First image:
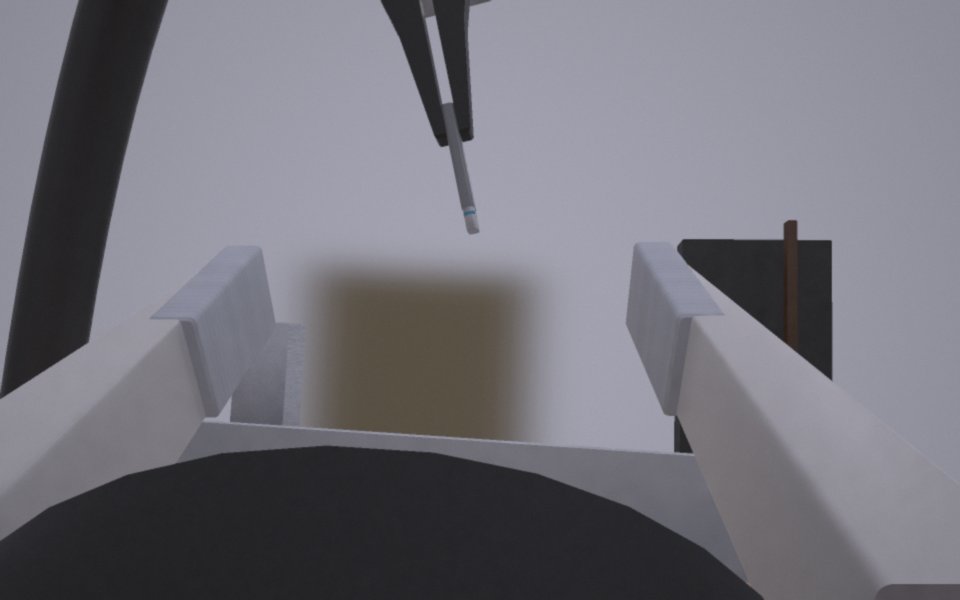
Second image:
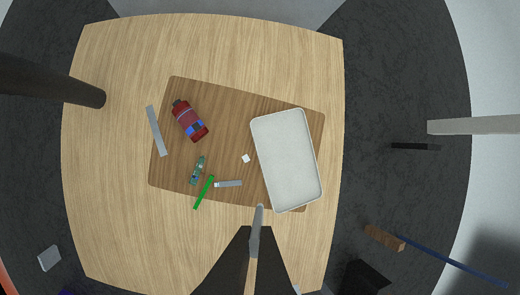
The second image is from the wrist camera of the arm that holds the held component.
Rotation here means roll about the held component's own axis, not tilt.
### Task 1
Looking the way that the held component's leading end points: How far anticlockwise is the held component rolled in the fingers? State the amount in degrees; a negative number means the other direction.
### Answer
0
